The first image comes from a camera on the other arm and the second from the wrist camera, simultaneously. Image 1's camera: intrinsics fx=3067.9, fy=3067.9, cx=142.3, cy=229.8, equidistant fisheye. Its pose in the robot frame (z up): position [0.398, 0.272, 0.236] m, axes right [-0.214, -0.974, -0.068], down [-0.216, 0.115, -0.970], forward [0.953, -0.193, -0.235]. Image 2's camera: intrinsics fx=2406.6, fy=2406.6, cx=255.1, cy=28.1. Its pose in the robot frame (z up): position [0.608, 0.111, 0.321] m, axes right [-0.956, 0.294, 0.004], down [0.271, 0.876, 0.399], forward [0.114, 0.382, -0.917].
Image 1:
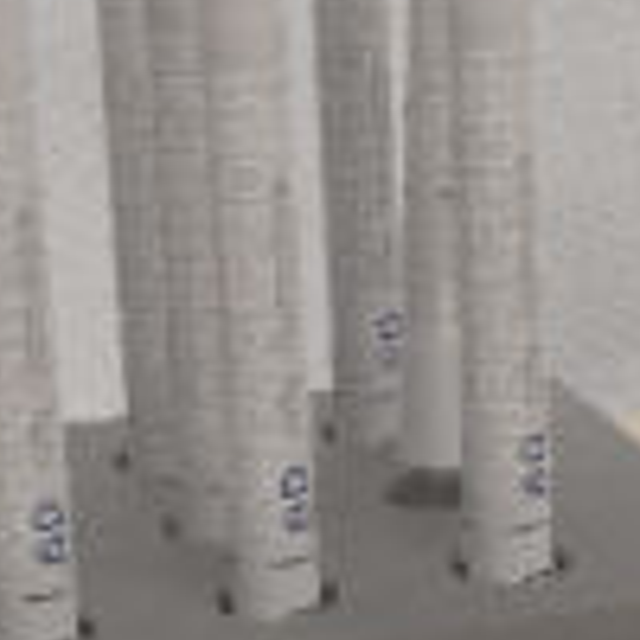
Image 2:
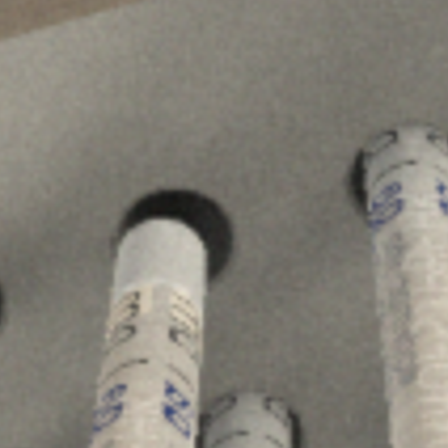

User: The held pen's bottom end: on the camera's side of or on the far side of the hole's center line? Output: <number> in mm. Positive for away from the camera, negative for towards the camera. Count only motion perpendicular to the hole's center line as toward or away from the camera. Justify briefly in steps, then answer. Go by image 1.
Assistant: Image 1: leading end at (435,467), hole at (435,490)
Image 2: leading end at (162,254), hole at (174,244)
Let g be the gap along the axis, d the offset away from image 1's camera, and s the offset to the right in image 1
s ≈ 0.0 mm
In image 1 it looks 2.0 mm out along the axis: 0.95 g + 0.32 d = 2.0
In image 2 it looks -1.0 mm across the axis (right is positive): -1.0 d - 0.07 s = -1.0
Solving: g = 1.8 mm, d = 1.0 mm
=> 1.0
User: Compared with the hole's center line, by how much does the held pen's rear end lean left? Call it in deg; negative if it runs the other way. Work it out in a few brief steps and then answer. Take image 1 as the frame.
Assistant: Leading end at (435,467)
30 mm back along its center line: (444,129)
If it were straight, that would be at (419,130)
The difference has a component of 25.0 px right
At about 11.8 px/mm, that's 25.0 / 11.8 = 2.1 mm
Its rear end leans asin(2.1 / 30) = 4° that way, so its leading end points left
=> -4
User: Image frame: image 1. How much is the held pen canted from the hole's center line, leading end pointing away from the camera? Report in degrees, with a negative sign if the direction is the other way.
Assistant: -1
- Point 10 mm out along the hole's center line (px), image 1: (431,380)
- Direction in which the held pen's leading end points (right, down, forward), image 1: [0.00, 0.97, 0.23]
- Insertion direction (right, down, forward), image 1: [0.07, 0.97, 0.24]
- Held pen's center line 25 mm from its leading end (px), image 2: (146,405)
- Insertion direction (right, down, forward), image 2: [0.00, -0.40, 0.92]
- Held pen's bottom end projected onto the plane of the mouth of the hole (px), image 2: (162,244)
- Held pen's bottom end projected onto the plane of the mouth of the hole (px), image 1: (436,486)
